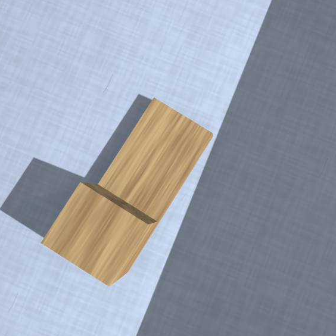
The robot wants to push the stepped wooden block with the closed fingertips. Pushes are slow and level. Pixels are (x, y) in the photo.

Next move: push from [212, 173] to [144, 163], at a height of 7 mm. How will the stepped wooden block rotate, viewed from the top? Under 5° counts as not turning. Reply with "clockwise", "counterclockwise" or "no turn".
counterclockwise
